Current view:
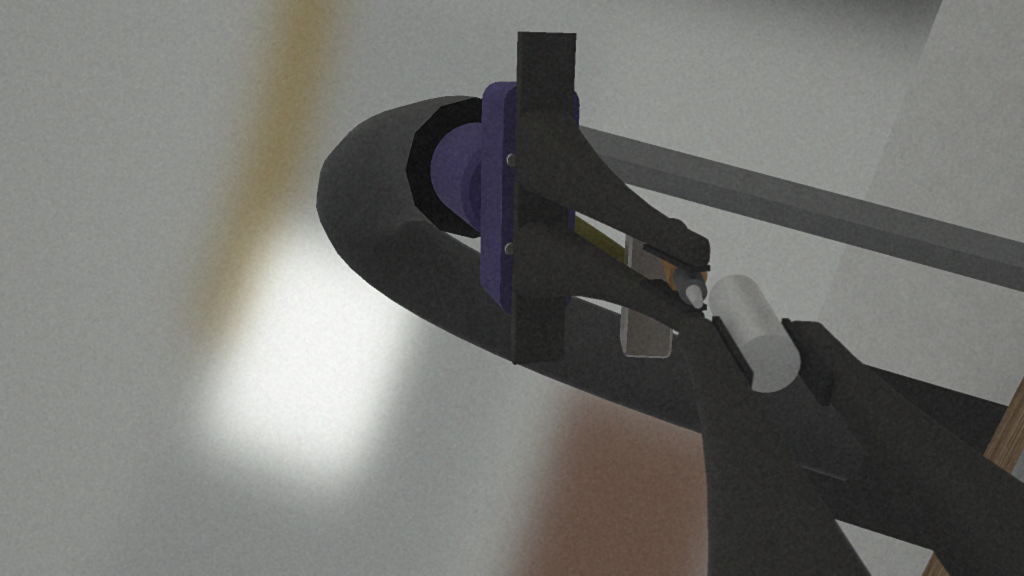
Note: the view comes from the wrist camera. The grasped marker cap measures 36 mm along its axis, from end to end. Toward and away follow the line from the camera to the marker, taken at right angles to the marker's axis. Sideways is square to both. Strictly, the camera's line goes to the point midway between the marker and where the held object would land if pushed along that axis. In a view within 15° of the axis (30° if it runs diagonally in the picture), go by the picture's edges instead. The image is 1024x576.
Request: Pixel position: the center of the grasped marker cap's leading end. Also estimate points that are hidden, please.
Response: (734, 298)

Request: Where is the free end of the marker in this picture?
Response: (698, 303)

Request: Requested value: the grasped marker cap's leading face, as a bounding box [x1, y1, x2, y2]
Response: [708, 274, 761, 323]

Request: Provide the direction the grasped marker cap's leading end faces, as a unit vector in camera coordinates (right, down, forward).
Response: [0.08, -0.33, 0.94]

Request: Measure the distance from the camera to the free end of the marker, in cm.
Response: 20.3 cm

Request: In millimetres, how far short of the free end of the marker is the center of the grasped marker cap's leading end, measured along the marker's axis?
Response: 6 mm

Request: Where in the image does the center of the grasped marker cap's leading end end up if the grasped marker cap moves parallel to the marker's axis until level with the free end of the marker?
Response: (730, 290)

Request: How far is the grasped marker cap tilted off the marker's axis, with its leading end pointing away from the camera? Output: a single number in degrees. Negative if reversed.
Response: -1.4

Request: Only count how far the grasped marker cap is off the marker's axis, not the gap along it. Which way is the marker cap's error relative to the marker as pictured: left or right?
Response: Right
